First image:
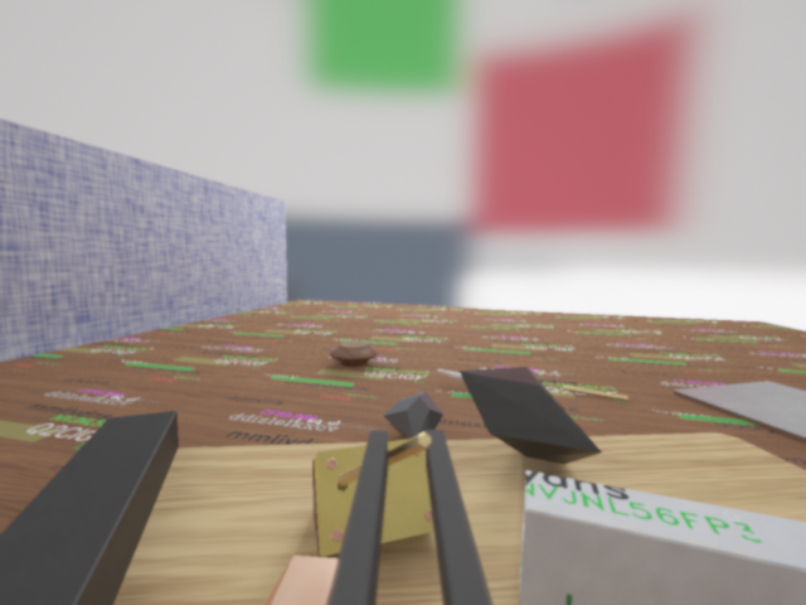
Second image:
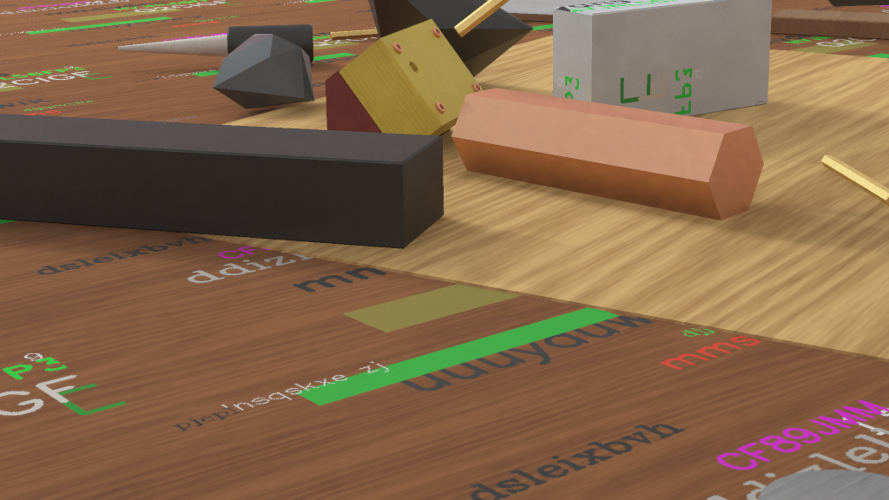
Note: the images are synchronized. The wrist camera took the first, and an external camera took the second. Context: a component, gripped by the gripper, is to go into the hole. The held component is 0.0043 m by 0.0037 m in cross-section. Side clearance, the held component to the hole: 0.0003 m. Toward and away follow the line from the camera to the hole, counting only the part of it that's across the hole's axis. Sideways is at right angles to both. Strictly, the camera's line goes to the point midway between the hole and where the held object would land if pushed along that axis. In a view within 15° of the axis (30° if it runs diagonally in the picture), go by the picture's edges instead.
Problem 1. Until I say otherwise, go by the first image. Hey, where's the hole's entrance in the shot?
(343, 484)
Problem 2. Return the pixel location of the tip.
(342, 479)
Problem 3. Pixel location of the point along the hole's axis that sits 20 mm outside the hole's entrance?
(350, 478)
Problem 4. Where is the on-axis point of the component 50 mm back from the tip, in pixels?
(421, 442)
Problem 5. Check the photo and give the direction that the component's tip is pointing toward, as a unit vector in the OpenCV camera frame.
[-0.51, 0.51, 0.69]
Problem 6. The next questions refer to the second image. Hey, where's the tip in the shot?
(457, 32)
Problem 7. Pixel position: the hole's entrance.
(414, 67)
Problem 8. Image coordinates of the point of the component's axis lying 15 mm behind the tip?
(493, 4)
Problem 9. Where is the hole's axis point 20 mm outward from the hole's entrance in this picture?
(457, 32)
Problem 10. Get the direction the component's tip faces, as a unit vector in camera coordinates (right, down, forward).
[-0.79, 0.59, 0.17]
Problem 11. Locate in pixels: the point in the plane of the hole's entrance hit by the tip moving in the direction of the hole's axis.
(411, 68)
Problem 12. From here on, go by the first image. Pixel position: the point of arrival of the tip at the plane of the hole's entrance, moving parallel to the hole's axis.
(335, 486)
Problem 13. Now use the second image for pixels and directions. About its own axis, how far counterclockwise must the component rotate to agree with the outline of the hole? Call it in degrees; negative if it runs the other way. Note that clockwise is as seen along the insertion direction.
+9
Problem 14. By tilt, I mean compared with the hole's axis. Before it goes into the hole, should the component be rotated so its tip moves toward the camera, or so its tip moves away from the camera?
It should be rotated so its tip moves away from the camera.
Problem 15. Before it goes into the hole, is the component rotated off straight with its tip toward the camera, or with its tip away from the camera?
It's rotated with its tip toward the camera.
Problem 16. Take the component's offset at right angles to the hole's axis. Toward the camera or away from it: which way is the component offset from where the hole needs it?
Toward
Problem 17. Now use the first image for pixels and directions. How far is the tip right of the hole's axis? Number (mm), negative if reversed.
-2.8
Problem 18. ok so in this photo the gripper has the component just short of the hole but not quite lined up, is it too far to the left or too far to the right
too far to the left
